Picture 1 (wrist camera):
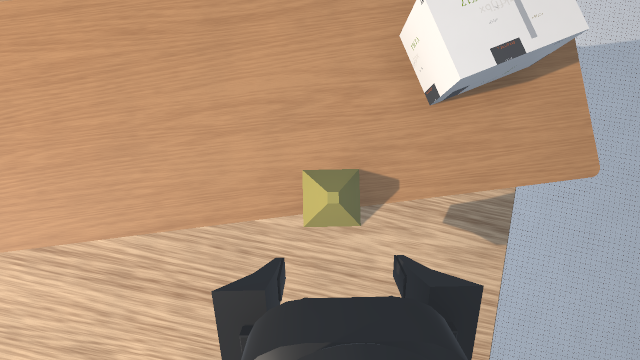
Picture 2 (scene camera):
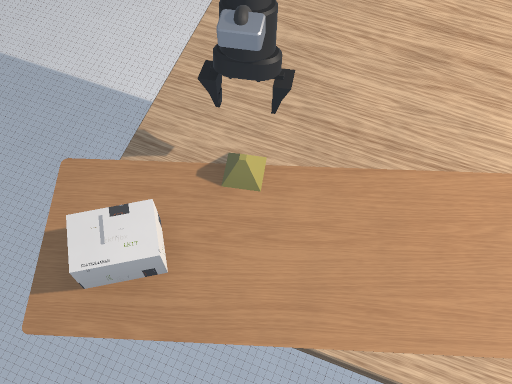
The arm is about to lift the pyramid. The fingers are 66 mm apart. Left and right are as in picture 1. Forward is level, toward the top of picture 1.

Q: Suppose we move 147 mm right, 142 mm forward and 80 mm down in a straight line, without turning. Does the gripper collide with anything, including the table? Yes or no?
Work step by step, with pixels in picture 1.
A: Path of the gripper's tip: (339, 266) to (491, 90)
Height above the table: 93 mm to 13 mm
After 195 mm, a finger hits the box at (440, 96).
Answer: Yes
